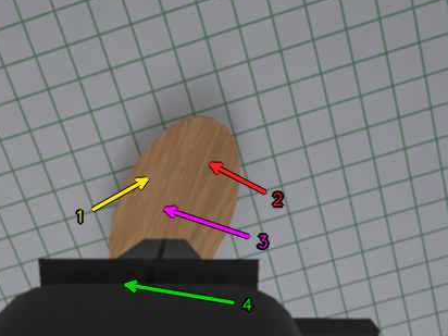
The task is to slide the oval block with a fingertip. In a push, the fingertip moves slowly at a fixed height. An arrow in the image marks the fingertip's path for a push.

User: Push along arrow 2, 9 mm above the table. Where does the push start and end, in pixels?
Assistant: From (264, 192) to (211, 164)

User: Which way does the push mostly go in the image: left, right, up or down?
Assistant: left

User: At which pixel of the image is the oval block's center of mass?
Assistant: (173, 211)

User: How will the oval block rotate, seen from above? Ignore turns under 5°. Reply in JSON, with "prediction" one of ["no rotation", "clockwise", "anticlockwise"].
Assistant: {"prediction": "anticlockwise"}
